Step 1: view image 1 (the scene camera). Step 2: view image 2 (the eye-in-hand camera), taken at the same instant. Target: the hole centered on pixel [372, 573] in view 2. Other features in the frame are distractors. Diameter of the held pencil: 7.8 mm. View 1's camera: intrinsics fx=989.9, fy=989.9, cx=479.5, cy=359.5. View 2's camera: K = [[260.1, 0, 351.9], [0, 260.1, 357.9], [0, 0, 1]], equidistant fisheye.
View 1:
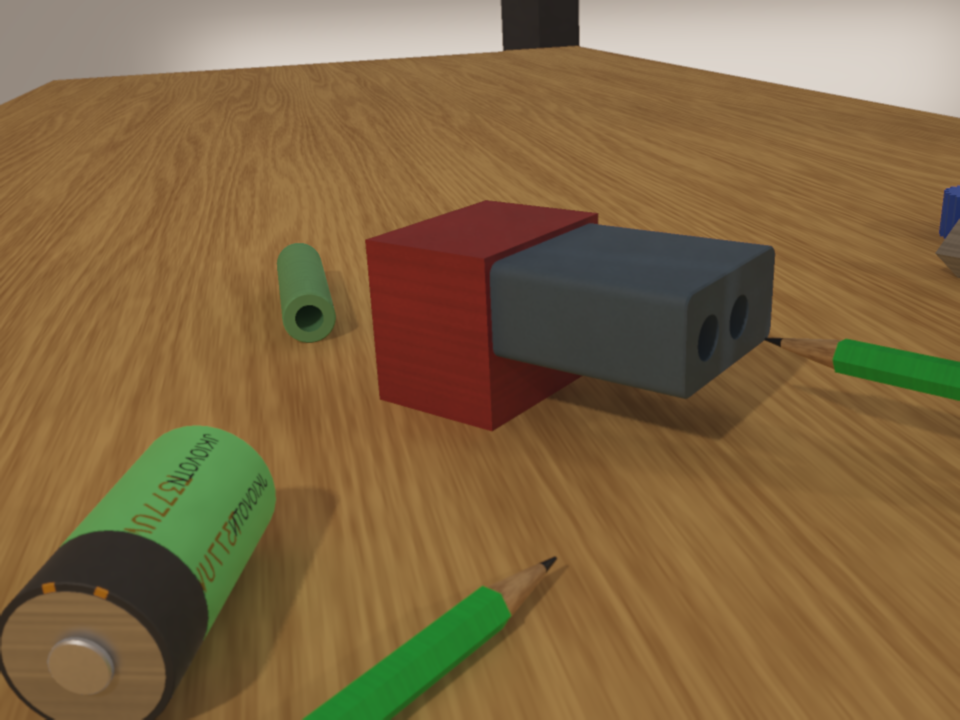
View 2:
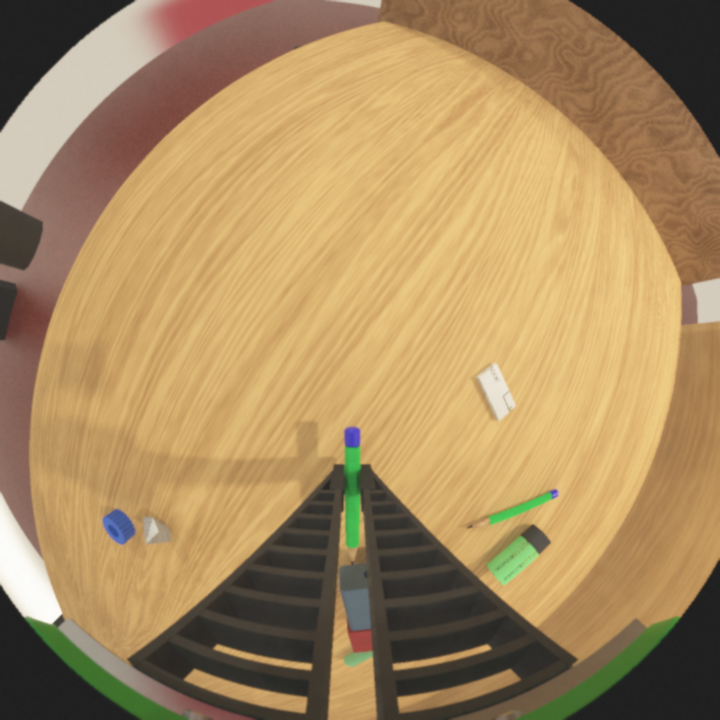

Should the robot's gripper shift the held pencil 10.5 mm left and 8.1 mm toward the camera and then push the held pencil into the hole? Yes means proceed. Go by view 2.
No. That move goes the wrong way. Swing the held pencil's rear end 7° left, pivoting on its leading end. Move the held pencil 10.5 mm right and 8.1 mm toward the camera. Then guide it straight in.
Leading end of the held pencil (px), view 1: x=765, y=339
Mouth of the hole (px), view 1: x=739, y=317
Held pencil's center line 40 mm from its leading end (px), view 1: x=949, y=379
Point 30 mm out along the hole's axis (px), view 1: x=882, y=341
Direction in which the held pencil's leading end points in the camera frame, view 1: [-0.72, -0.21, 0.66]
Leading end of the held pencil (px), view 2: x=352, y=564
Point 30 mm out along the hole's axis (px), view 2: x=367, y=537
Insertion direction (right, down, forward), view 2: [0.11, 0.99, 0.00]
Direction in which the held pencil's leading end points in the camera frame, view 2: [0.00, 1.00, 0.00]
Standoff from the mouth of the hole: 2.0 mm
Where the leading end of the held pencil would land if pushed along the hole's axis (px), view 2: x=352, y=566
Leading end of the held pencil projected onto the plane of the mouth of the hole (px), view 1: x=756, y=337
